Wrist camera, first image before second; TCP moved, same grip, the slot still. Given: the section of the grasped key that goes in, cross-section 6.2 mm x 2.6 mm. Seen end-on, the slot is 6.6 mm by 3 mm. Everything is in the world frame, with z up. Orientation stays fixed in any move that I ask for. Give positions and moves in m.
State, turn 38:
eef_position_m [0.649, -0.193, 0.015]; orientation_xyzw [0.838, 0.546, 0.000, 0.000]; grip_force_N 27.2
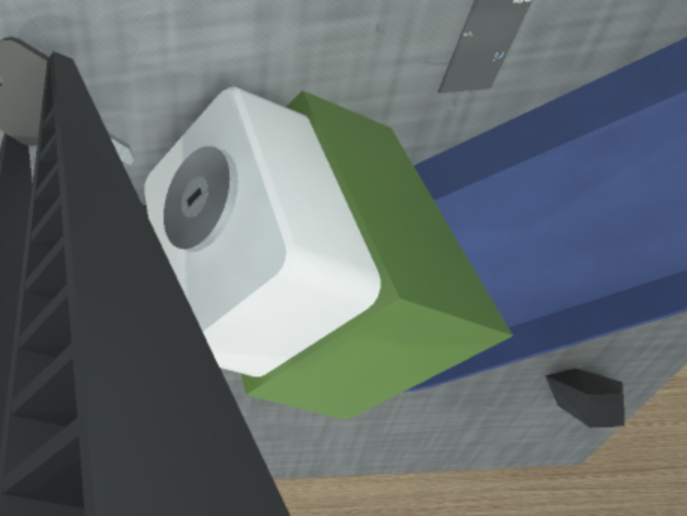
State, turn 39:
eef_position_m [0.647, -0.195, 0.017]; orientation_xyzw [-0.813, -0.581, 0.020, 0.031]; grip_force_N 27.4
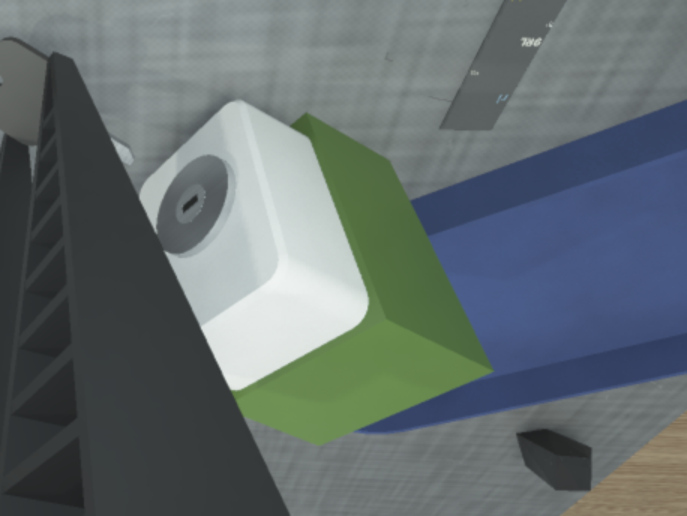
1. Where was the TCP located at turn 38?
[0.649, -0.193, 0.015]
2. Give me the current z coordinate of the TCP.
0.017
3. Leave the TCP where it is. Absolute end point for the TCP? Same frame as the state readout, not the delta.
[0.647, -0.195, 0.017]
